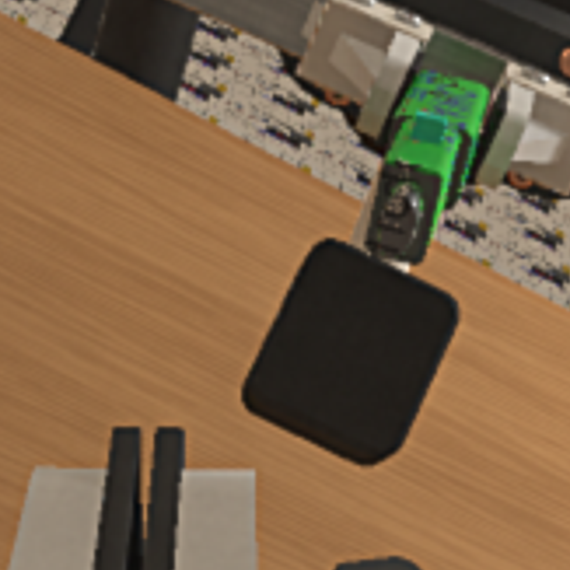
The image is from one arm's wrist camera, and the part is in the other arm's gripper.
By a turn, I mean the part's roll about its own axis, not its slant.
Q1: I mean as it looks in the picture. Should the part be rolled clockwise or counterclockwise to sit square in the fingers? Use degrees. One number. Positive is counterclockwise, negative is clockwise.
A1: -11
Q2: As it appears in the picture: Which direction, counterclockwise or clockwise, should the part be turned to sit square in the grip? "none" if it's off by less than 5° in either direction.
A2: Clockwise
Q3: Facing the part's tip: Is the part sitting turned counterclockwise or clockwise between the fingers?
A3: Counterclockwise
